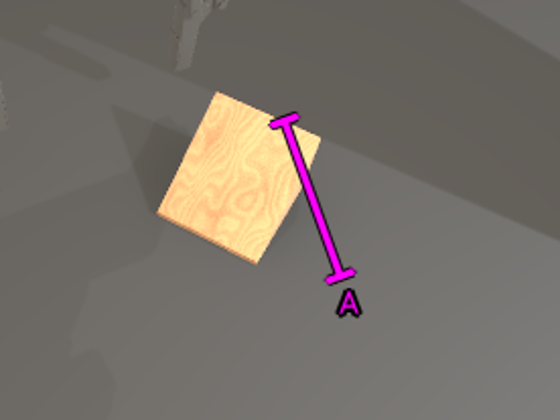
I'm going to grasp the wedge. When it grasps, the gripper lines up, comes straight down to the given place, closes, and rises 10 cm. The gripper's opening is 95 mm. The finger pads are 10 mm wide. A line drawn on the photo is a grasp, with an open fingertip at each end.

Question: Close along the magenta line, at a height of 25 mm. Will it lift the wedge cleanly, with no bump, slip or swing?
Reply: No
